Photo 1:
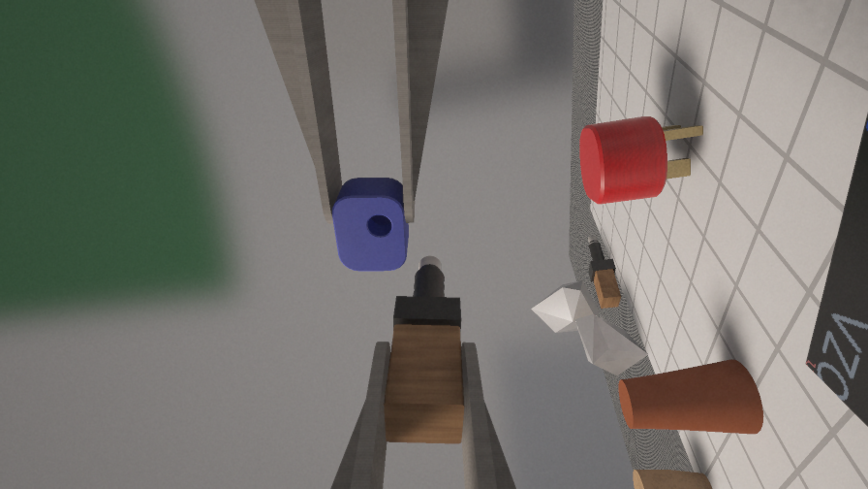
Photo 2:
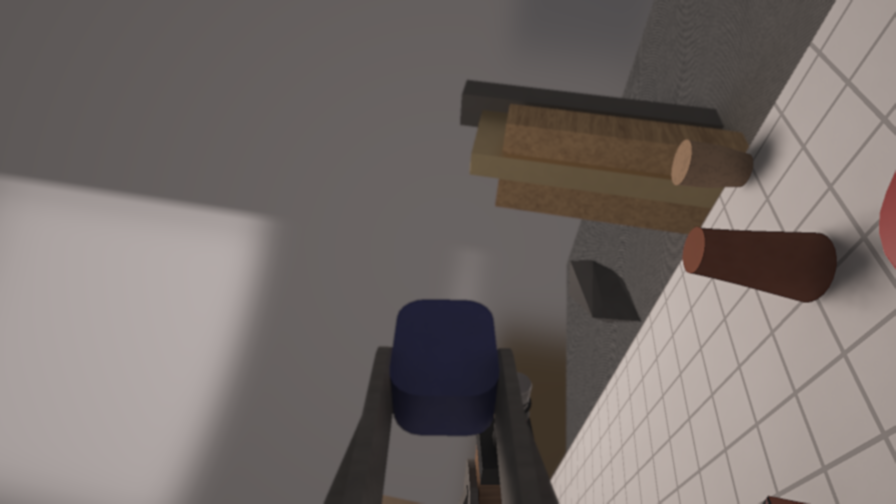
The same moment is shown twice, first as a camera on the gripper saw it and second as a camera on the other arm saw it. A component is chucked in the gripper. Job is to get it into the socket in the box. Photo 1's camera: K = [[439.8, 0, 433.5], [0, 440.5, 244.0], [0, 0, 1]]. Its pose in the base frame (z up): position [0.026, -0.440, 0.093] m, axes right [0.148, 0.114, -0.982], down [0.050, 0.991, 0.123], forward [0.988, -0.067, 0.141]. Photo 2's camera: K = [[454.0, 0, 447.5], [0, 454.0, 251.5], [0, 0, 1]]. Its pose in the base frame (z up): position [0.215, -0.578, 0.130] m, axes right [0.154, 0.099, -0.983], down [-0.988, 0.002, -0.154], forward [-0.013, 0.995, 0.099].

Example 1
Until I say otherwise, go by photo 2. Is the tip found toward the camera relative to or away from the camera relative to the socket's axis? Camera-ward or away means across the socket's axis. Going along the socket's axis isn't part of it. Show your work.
Photo 2: tip at (518, 382), socket at (458, 396)
Photo 1: tip at (430, 264), socket at (379, 226)
Let g be the gap along the axis, d the offset away from photo 2's camera, and s the offset to the right in photo 2
s ≈ 15.9 mm
In photo 2 it looks -4.8 mm out along the axis: 0.6 g - 0.8 d + 0.09 s = -4.8
In photo 1 it looks 9.5 mm out along the axis: 0.5 g + 0.79 d - 0.35 s = 9.5
Solving: g = 8.2 mm, d = 13.9 mm
So: Away
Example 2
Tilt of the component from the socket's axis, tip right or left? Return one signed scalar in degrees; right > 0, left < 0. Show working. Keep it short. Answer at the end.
Tip at (518, 382)
50 mm back along its center line: (501, 474)
If it were straight, that would be at (503, 473)
The difference has a component of 1.6 px left
At about 2.86 px/mm, that's 1.6 / 2.86 = 0.6 mm
Its back end leans asin(0.6 / 50) = 1° that way, so its tip points right
So: 1
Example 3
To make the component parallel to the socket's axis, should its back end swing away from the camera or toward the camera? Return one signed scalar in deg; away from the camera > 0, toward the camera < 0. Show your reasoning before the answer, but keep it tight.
Tip at (518, 382)
50 mm back along its center line: (501, 474)
If it were straight, that would be at (503, 473)
The difference has a component of 1.9 px toward the camera
At about 2.73 px/mm, that's 1.9 / 2.73 = 0.7 mm
Its back end leans asin(0.7 / 50) = 1° that way, so its tip points away from the camera
So: 1
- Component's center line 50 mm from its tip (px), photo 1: (425, 373)
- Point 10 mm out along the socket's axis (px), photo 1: (376, 240)
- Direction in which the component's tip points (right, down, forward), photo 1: [0.02, -0.52, 0.86]
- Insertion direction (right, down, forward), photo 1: [0.00, -0.53, 0.85]
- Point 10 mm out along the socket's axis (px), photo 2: (457, 419)
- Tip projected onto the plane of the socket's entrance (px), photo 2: (521, 363)
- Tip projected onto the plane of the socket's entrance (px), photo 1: (430, 252)
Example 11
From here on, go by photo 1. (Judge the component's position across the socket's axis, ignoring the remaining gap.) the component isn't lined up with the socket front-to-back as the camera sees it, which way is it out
back, away from the camera
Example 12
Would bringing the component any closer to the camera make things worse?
No
